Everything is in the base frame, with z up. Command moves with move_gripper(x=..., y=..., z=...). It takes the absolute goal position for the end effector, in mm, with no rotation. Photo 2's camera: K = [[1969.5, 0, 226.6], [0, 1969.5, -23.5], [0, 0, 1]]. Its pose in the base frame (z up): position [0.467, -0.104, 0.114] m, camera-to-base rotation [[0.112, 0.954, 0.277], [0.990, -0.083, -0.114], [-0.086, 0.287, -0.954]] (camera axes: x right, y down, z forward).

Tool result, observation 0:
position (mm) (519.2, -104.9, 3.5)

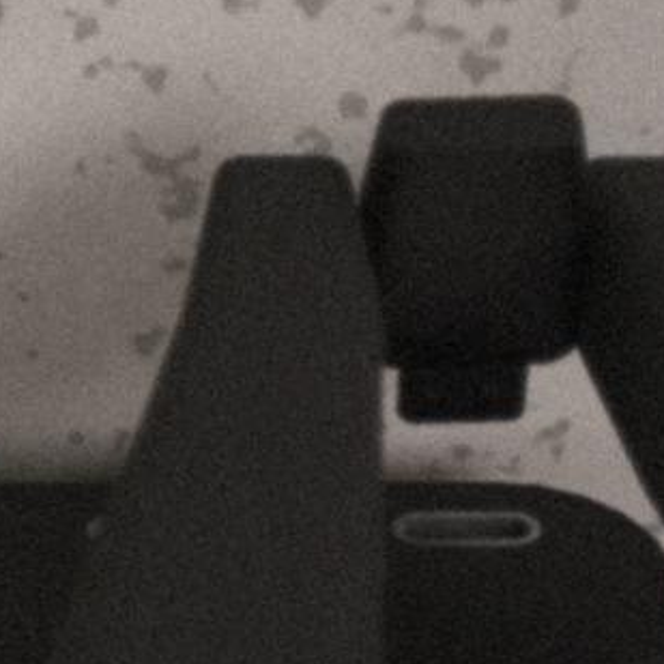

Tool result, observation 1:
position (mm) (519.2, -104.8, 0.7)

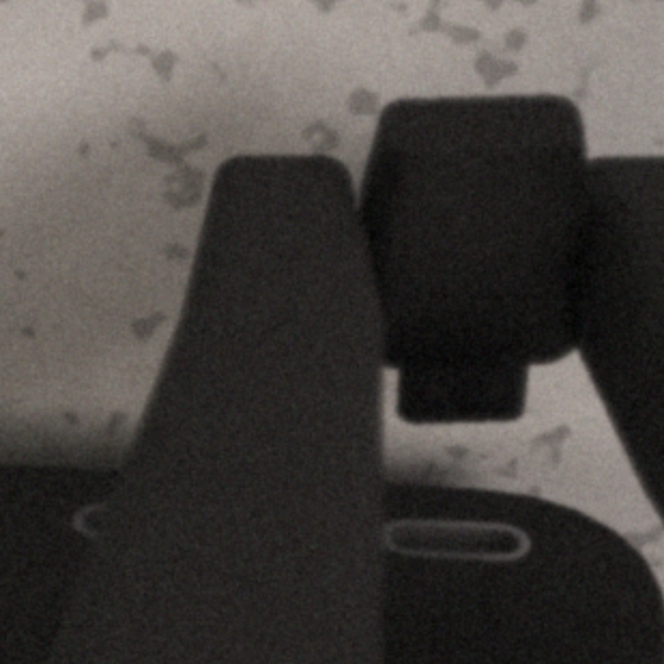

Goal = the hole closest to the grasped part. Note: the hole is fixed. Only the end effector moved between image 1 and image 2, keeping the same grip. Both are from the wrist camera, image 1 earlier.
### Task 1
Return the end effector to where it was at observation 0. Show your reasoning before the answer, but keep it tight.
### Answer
Now at (519.2, -104.8, 0.7)
Move by (0.0, -0.1, 2.8)
x: 519.2 + 0.0 = 519.2
y: -104.8 - 0.1 = -104.9
z: 0.7 + 2.8 = 3.5
So: move_gripper(x=519.2, y=-104.9, z=3.5)
